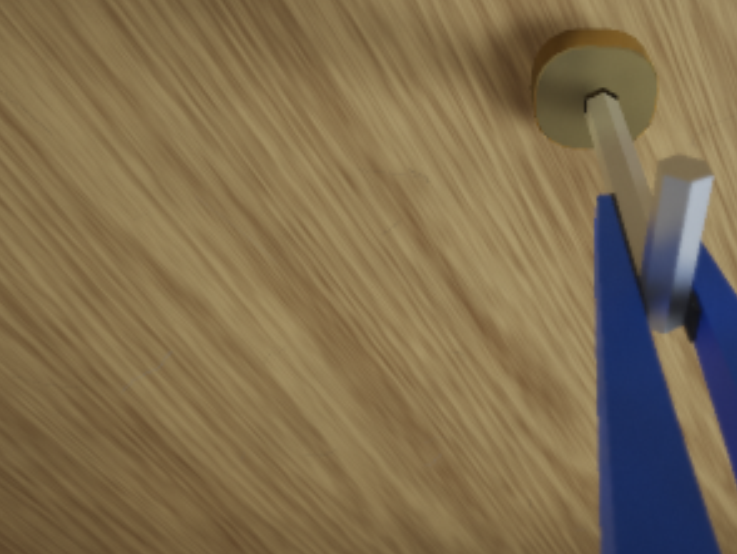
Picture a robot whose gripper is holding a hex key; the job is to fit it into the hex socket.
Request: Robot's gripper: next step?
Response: It's lined up and straight, so push it straight in.
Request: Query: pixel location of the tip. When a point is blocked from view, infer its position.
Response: [601, 107]
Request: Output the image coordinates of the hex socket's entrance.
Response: [600, 104]
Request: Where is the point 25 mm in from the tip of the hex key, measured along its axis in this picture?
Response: [618, 161]
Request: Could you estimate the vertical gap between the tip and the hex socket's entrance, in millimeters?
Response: 1.5
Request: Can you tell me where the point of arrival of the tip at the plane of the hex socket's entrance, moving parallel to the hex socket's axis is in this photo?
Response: [600, 104]
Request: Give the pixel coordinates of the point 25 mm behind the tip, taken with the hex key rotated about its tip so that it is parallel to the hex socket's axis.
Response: [618, 161]
